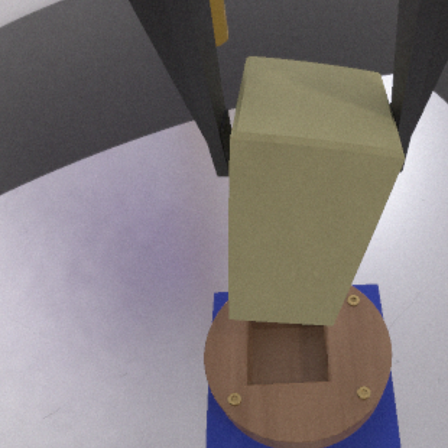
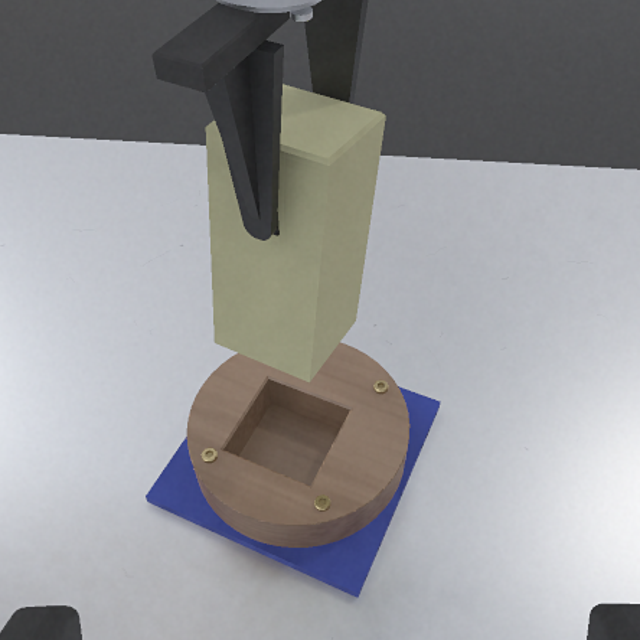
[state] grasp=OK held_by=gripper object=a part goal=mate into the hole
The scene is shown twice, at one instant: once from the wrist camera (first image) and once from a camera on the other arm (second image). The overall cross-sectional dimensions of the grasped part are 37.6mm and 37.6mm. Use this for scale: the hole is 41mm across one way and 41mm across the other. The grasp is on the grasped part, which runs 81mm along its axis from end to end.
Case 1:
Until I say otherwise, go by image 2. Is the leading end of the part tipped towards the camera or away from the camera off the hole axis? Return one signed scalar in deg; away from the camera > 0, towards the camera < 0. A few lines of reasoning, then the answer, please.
Leading end at (287, 334)
50 mm back along its center line: (294, 214)
If it were straight, that would be at (279, 228)
The difference has a component of 15.3 px away from the camera
At about 2.15 px/mm, that's 15.3 / 2.15 = 7.1 mm
Its tail end leans asin(7.1 / 50) = 8° that way, so its leading end points towards the camera
Answer: -8
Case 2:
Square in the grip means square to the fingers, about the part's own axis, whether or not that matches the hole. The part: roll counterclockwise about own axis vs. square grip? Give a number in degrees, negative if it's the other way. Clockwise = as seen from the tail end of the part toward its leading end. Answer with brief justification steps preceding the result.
Across its leading end, its midline runs from (245, 317) to (330, 351)
Square in the fingers, that would run from (245, 317) to (330, 351)
So it's rolled about 0°
Answer: 0
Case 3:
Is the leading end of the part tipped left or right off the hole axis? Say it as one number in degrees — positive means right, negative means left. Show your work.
Leading end at (287, 334)
50 mm back along its center line: (294, 214)
If it were straight, that would be at (279, 228)
The difference has a component of 16.5 px right
At about 3.25 px/mm, that's 16.5 / 3.25 = 5.1 mm
Its tail end leans asin(5.1 / 50) = 6° that way, so its leading end points left
Answer: -6
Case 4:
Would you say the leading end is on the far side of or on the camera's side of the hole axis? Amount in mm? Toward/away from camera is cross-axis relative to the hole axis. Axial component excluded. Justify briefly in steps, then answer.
Image 2: leading end at (287, 334), hole at (288, 428)
Image 1: leading end at (282, 280), hole at (286, 345)
Let g be the gap along the axis, d the offset away from image 2's camera, and s the offset to the right in image 2
s ≈ 2.8 mm
In image 2 it looks 33.8 mm out along the axis: 0.53 g + 0.85 d - 0.01 s = 33.8
In image 1 it looks 2.0 mm across the axis (right is positive): 0.91 d + 0.41 s = 2.0
Solving: g = 62.3 mm, d = 0.9 mm
Answer: far side, 0.9 mm
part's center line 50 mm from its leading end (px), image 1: (300, 186)
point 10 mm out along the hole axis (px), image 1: (285, 336)
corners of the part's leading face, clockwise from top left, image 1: (239, 241), (325, 247), (329, 324), (232, 318)
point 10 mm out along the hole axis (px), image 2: (287, 415)
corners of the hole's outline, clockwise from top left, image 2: (268, 377), (350, 408), (310, 485), (223, 448)
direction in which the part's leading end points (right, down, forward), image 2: [-0.09, 0.73, 0.68]
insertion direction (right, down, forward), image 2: [0.00, 0.62, 0.78]
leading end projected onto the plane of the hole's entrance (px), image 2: (294, 425)
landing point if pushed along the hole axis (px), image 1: (291, 348)
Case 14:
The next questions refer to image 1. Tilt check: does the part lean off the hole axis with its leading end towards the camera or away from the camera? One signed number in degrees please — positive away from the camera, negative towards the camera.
2
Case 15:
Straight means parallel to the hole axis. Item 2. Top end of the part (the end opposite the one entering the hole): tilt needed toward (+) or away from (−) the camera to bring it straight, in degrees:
-2°
